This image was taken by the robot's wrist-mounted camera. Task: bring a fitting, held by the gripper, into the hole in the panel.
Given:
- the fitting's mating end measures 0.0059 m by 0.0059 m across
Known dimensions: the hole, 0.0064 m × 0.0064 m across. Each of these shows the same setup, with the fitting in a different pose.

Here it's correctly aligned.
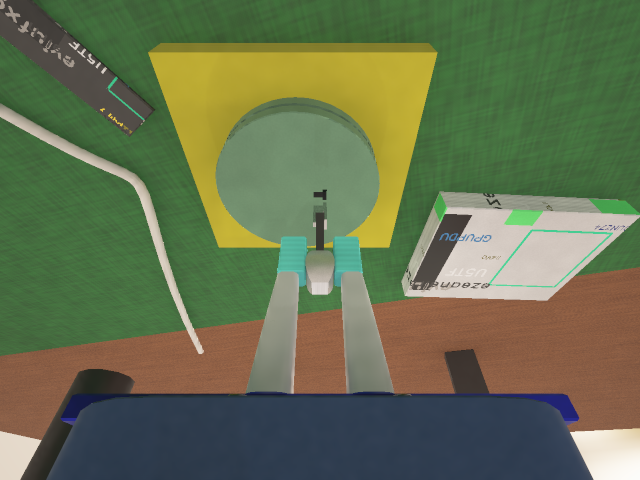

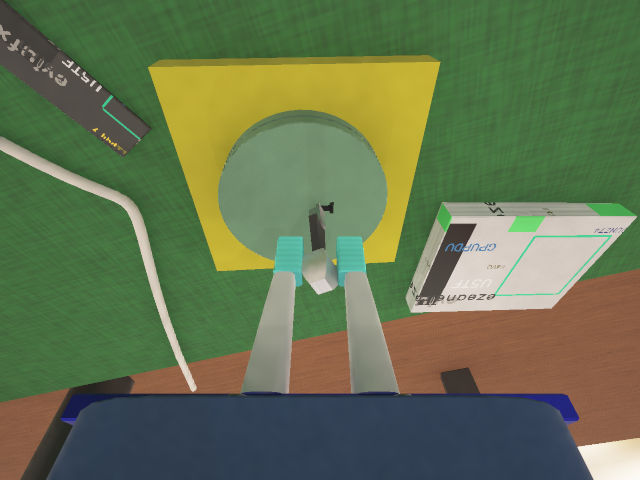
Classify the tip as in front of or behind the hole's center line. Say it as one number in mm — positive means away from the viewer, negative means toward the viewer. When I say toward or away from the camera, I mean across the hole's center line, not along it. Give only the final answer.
-0.7
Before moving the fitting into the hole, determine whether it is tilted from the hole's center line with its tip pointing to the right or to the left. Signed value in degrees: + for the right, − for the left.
1
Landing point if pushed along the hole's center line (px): (315, 208)
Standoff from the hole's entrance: 1.1 mm

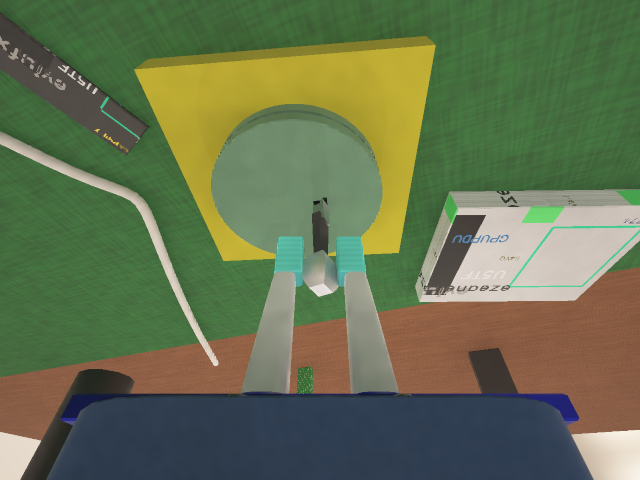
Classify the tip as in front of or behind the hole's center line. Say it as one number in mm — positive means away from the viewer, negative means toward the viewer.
0.0
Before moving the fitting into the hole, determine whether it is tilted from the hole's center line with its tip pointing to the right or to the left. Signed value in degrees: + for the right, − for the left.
0
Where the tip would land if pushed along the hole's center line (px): (320, 203)
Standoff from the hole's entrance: 1.4 mm
